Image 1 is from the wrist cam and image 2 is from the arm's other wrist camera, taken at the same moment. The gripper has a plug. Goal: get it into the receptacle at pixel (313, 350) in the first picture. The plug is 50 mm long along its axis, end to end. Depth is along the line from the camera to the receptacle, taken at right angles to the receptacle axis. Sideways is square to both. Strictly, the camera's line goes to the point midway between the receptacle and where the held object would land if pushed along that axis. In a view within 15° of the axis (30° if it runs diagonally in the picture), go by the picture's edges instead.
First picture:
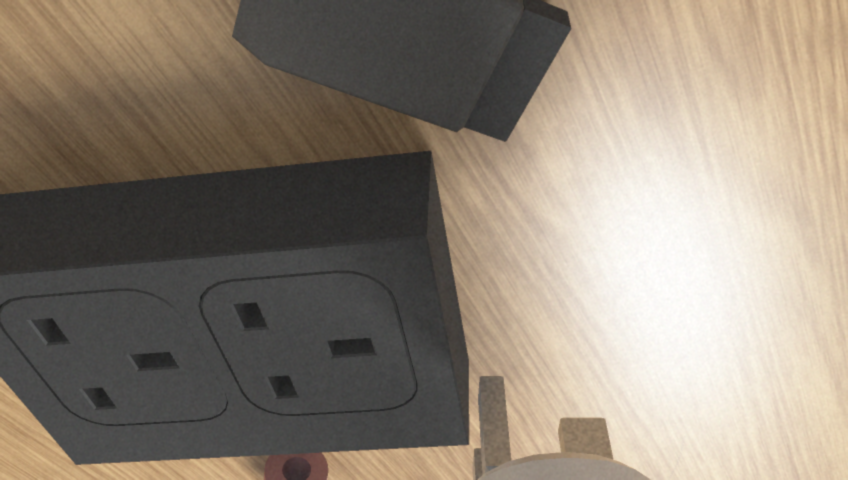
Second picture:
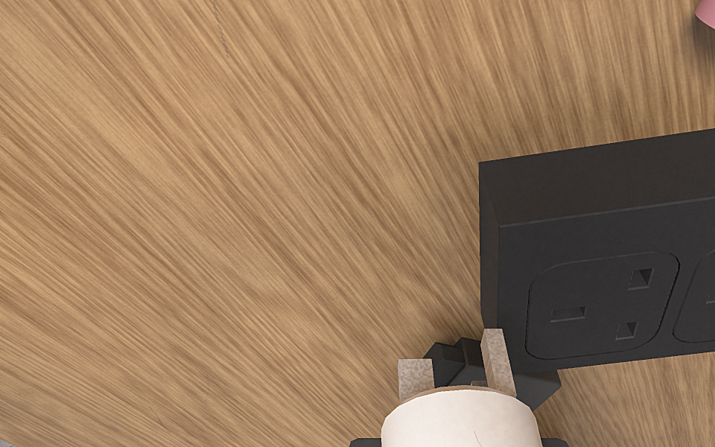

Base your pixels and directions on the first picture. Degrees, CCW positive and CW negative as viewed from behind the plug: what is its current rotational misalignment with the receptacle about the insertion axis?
-9°
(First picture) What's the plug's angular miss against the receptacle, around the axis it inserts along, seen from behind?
9 degrees clockwise
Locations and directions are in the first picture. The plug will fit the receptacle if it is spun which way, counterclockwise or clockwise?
counterclockwise
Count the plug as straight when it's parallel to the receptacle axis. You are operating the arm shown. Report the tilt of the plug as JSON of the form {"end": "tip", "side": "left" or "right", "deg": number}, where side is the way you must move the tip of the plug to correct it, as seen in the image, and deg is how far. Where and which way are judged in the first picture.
{"end": "tip", "side": "right", "deg": 2}
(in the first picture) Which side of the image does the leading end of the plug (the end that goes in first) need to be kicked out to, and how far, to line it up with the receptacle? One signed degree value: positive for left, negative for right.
-2°
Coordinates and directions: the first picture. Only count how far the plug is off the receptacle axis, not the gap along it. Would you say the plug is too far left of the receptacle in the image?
No
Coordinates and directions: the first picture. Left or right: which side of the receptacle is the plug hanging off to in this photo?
right
